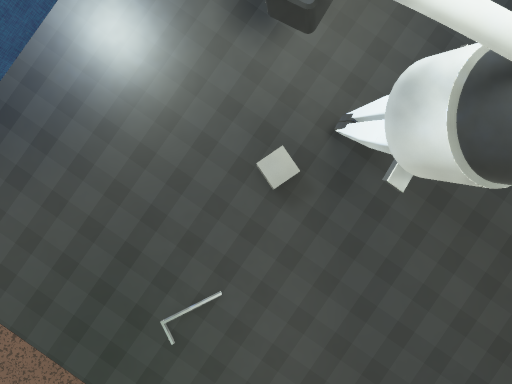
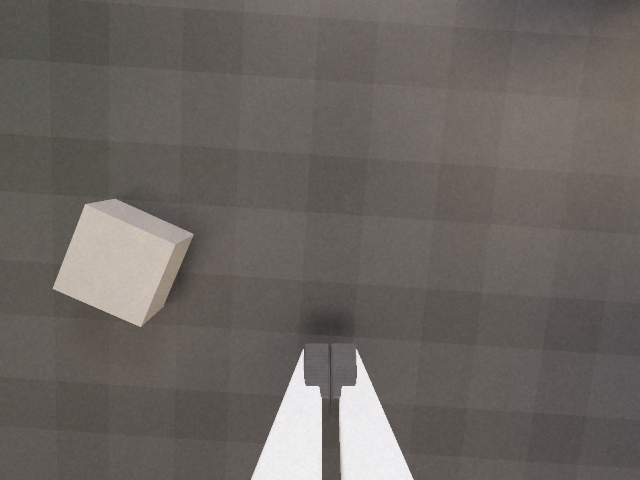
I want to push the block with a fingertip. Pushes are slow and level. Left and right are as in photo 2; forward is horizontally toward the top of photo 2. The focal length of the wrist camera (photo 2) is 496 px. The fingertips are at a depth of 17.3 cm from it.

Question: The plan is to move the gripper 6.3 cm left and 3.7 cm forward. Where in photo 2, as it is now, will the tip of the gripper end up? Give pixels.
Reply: [143, 247]

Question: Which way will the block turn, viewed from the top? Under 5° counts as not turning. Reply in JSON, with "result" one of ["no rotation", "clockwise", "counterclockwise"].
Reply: {"result": "counterclockwise"}

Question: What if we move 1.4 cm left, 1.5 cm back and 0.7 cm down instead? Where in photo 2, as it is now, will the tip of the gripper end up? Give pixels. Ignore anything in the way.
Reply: [291, 382]
